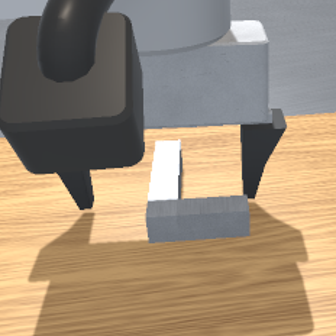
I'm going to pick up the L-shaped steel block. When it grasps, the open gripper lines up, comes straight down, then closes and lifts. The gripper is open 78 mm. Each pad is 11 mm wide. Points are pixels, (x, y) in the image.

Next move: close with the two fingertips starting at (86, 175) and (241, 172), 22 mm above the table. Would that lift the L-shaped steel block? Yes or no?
No
